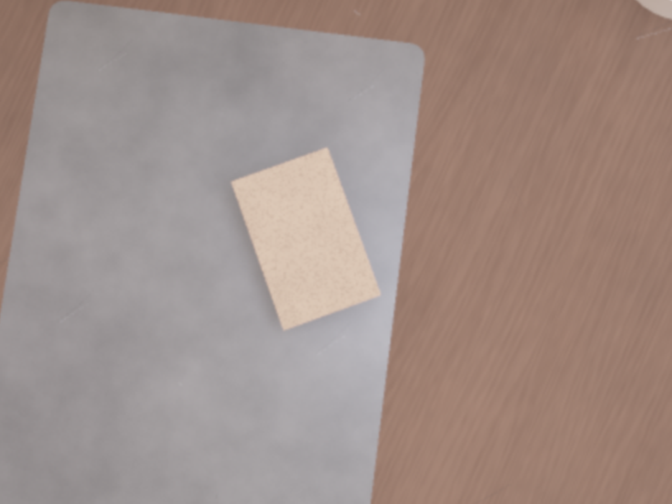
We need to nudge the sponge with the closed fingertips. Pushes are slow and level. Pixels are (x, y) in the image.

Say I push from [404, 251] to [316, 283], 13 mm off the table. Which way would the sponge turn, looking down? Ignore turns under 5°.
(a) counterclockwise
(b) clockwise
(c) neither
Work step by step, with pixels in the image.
In the image, it goes mostly left.
The center of mass is at [307, 240].
The push's line passes below the center of mass.
Pushing left, below the center of mass, turns it clockwise.
Answer: b
